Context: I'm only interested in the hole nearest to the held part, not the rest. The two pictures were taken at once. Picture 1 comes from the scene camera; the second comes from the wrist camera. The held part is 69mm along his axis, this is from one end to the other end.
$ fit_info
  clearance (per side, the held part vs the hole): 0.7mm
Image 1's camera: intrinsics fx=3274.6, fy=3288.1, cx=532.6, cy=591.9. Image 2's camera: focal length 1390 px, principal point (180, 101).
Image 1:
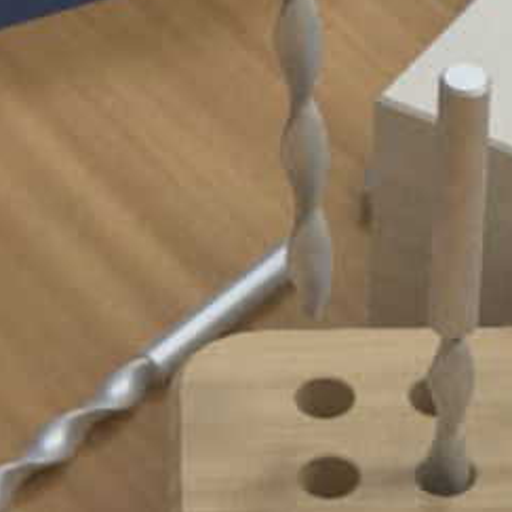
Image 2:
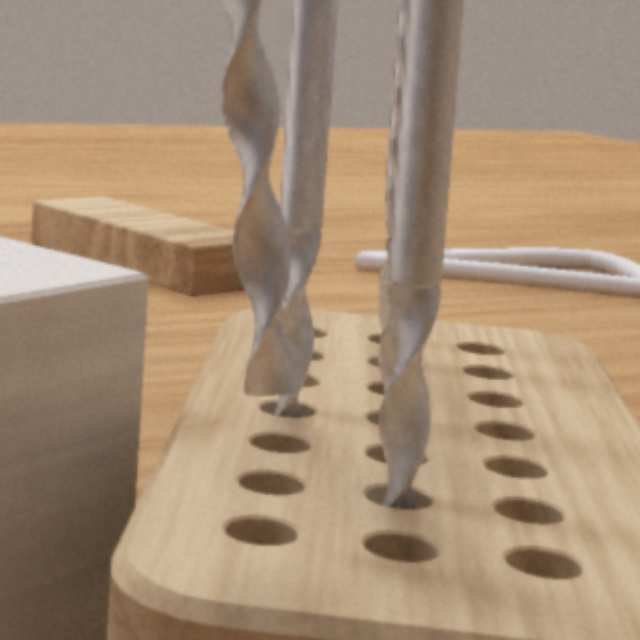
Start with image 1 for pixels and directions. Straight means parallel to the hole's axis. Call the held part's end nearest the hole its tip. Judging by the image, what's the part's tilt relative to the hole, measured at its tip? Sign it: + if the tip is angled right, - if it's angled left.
3°

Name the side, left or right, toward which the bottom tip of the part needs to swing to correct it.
left

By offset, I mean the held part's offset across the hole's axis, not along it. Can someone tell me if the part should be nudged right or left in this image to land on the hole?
It should be nudged right.

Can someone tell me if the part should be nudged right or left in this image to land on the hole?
It should be nudged right.

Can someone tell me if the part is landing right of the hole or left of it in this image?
It's landing left of it.

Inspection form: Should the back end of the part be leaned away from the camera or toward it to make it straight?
The back end should be leaned 8° toward the camera.
